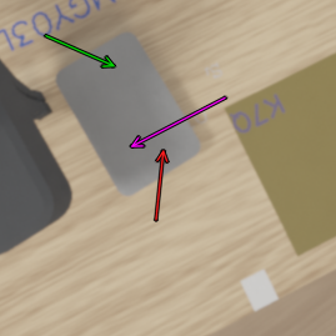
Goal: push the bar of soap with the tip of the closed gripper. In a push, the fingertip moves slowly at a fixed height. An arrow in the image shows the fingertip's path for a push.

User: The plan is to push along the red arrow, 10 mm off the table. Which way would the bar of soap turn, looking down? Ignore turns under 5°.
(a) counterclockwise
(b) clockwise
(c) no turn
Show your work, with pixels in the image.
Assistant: The push goes from [156, 219] to [163, 151].
In the image, it goes mostly up.
The center of mass is at [129, 113].
The push's line passes right of the center of mass.
Pushing up, right of the center of mass, turns it counterclockwise.
Answer: a
